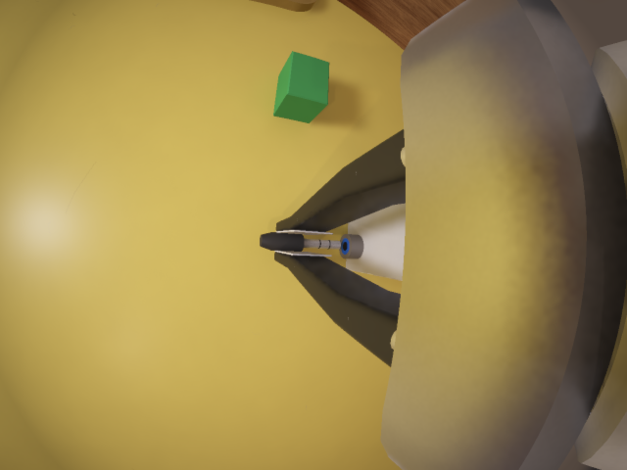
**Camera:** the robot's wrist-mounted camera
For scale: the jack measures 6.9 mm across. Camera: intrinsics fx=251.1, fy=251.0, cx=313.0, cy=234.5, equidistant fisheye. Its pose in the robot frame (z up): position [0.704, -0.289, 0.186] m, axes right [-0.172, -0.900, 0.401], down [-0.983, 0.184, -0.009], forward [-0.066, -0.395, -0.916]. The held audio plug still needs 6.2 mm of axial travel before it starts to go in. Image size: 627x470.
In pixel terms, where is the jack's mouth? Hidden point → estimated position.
[345, 246]
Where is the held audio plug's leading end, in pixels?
[339, 245]
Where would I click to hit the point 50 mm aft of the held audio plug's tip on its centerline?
[272, 241]
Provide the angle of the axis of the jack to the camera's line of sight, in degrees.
59°
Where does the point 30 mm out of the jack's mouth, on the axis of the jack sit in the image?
[307, 244]
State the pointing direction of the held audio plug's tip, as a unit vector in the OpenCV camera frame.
[0.91, 0.07, 0.40]
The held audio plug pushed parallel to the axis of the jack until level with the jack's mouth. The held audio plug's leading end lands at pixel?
[347, 245]
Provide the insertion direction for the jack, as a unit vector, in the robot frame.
[-0.25, -0.97, 0.00]
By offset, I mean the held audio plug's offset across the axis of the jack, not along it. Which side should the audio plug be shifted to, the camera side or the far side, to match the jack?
The far side, 3 mm.
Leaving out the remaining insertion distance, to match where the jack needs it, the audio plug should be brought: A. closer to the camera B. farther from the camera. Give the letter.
B
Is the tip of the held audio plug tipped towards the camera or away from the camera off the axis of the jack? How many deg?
0°
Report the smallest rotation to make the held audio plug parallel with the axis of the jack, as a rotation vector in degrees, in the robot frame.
[0, 0, 0]
